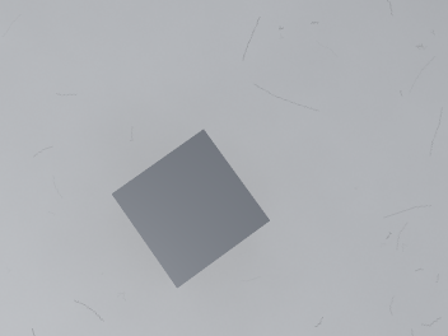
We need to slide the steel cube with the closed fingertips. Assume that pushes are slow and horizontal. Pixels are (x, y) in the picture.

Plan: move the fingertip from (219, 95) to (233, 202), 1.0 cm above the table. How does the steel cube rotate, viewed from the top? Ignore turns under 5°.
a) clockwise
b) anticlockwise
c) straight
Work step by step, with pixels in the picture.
In the picture, it goes mostly down.
The center of mass is at (190, 210).
The push's line passes right of the center of mass.
Pushing down, right of the center of mass, turns it clockwise.
Answer: a
